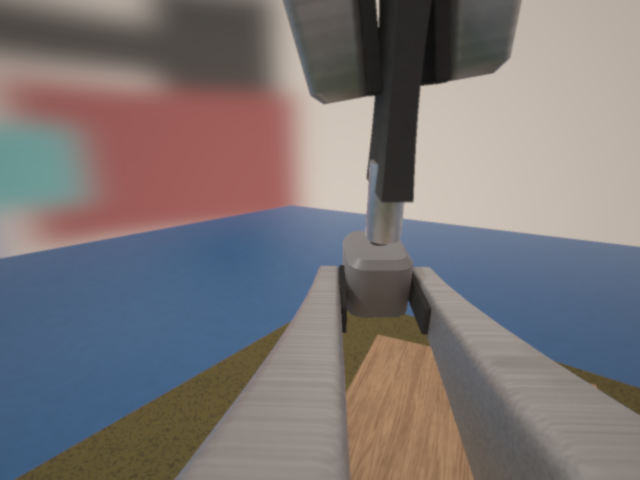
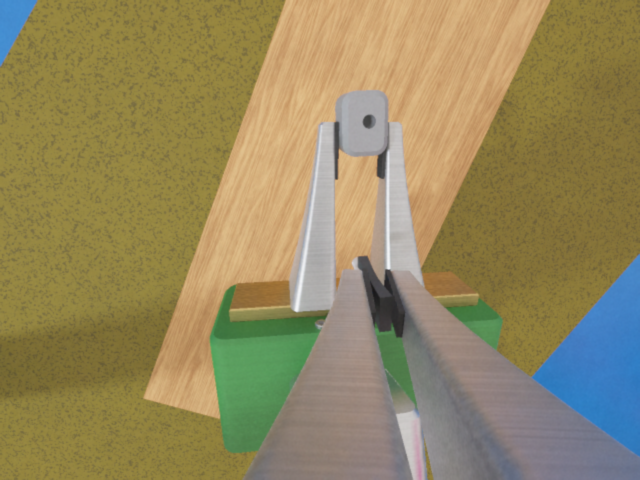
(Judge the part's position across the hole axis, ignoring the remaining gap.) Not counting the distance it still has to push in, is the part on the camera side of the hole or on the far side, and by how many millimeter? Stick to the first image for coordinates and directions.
On the camera side, 44.5 mm.
